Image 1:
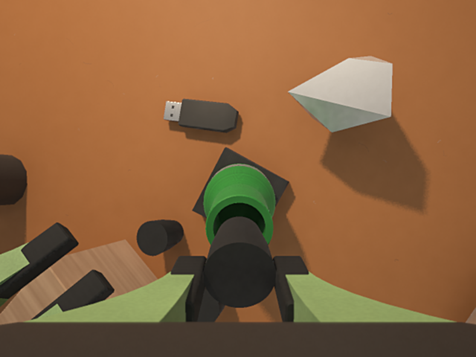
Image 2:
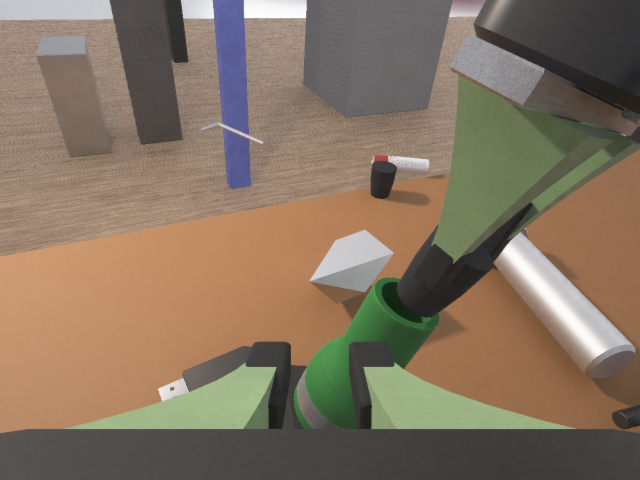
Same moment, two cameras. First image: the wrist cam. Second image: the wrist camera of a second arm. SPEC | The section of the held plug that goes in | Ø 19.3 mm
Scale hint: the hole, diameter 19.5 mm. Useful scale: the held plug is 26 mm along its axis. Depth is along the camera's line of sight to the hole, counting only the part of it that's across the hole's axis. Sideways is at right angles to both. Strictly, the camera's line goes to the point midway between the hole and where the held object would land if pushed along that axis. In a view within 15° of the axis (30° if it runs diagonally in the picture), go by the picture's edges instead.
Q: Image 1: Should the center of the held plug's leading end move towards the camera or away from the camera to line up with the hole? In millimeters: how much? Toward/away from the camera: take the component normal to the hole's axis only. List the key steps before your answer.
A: Image 1: leading end at x=239, y=237, hole at x=239, y=228
Image 2: leading end at x=416, y=298, hole at x=406, y=301
Let g be the gap along the axis, d the offset away from image 1's camera, and s the offset to the right in image 1
s ≈ -0.1 mm
In image 1 it looks 3.2 mm out along the axis: 0.28 g + 0.96 d = 3.2
In image 2 it looks 2.8 mm out along the axis: 0.85 g - 0.17 d + 0.51 s = 2.8
Solving: g = 3.8 mm, d = 2.2 mm
Answer: Towards, 2.2 mm

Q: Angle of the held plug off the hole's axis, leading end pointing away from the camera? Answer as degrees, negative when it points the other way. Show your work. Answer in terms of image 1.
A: If it were straight, the held plug would be seen about 18° from end-on
It's seen about 24° from end-on
Its tail end leans 24 - 18 = 6° away from the camera, so its leading end points towards the camera
Answer: -6
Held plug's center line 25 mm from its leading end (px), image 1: x=239, y=274
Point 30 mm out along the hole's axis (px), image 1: x=239, y=259
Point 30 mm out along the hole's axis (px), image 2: x=453, y=233
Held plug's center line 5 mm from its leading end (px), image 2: x=425, y=289
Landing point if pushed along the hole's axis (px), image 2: x=411, y=306
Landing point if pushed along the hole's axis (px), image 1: x=239, y=234
